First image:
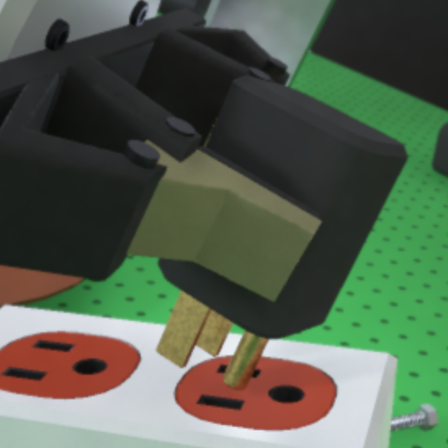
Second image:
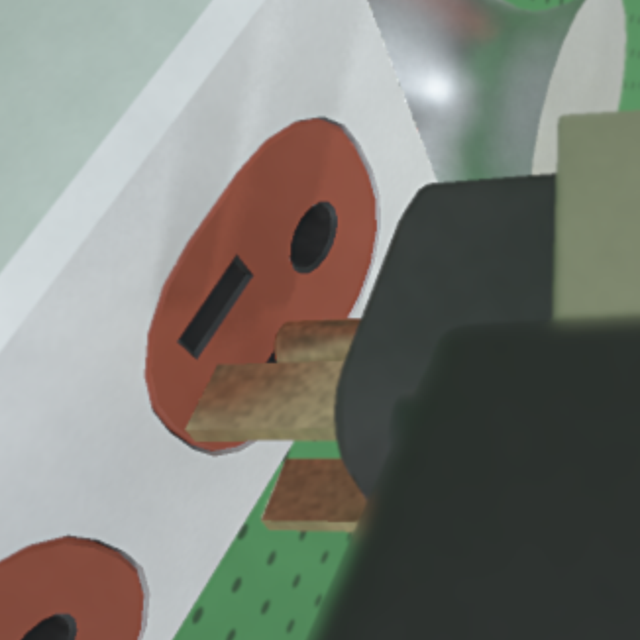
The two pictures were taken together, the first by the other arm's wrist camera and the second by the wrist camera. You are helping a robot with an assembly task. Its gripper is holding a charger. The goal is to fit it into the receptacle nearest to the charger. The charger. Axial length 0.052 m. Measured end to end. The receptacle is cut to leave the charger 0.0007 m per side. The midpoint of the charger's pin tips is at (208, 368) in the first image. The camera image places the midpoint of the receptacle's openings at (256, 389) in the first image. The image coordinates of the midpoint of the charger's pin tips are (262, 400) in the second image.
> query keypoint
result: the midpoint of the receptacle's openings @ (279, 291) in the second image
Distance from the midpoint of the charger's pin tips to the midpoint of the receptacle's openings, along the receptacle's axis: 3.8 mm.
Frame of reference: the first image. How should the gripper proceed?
Tilt the charger's tail end 23° left and 4° closer to the camera, pivoting on its leading end. Roll it 15° counterclockwise, as seen from its tail end. Move the charger 9 mm right and 1 mm closer to the camera. Then push it straight in.
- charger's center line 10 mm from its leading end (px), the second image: (369, 398)
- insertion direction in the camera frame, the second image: [-0.89, -0.37, 0.26]
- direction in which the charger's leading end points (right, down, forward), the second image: [-0.96, 0.03, 0.27]
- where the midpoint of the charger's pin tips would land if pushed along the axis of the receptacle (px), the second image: (226, 384)
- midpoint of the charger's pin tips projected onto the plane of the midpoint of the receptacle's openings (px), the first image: (208, 385)
